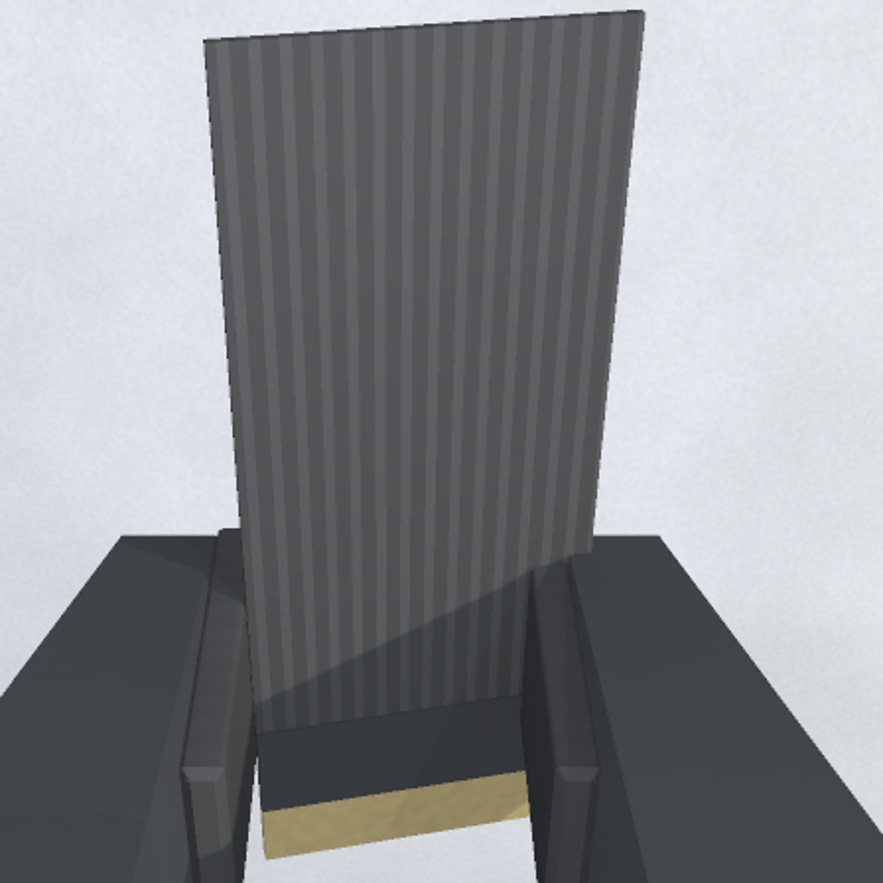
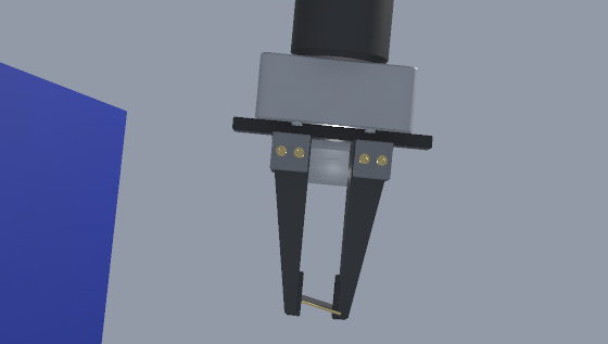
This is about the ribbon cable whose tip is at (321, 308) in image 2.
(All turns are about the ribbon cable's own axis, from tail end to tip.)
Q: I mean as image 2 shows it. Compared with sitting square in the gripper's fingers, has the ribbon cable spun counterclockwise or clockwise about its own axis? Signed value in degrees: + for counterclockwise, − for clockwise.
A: -13
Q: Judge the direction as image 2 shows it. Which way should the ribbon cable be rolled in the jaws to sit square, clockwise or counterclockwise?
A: Counterclockwise
